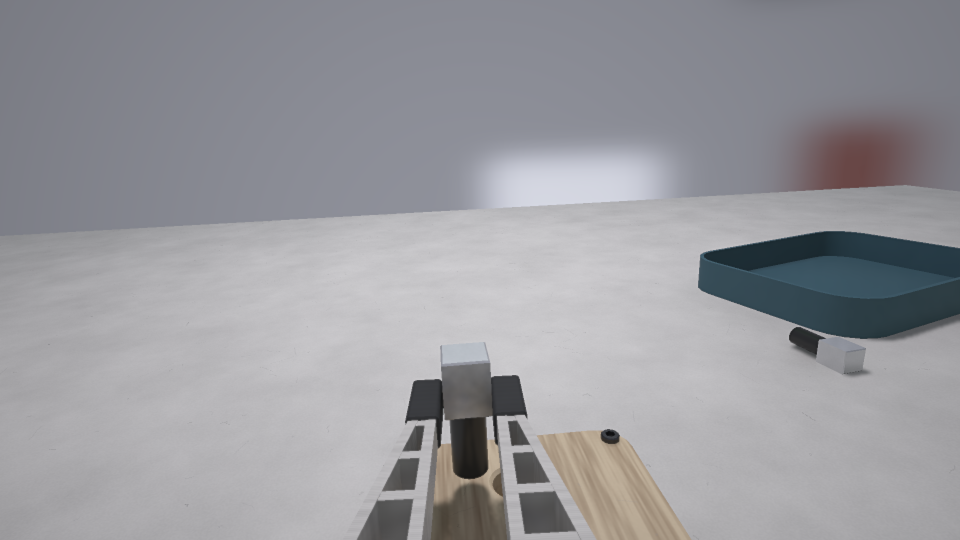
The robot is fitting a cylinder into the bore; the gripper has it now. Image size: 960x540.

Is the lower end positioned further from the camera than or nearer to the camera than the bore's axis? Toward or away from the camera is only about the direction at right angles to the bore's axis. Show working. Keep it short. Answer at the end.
Lower end at (470, 467), bore at (514, 481)
Gap along the axis ≈ 7.3 mm
Pushed straight in, it lands at (471, 488)
Its miss has a component of 6.1 px nearer to the camera
Scale that way ≈ 2.36 px/mm
Offset = 6.1 / 2.36 = 2.6 mm
Final answer: Nearer
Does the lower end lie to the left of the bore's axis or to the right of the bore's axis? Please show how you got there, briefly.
Lower end at (470, 467), bore at (514, 481)
Gap along the axis ≈ 7.3 mm
Pushed straight in, it lands at (471, 488)
Its miss has a component of 42.7 px to the left
Scale that way ≈ 3.45 px/mm
Offset = 42.7 / 3.45 = 12.4 mm
Final answer: Left
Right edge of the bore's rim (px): (536, 480)
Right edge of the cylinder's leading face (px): (488, 466)
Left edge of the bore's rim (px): (492, 481)
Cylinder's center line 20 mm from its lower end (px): (467, 404)
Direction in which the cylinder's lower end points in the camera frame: [0.05, 0.96, 0.27]
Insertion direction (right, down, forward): [0.05, 0.96, 0.27]
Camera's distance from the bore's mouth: 16.0 cm
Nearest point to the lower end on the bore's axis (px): (513, 459)
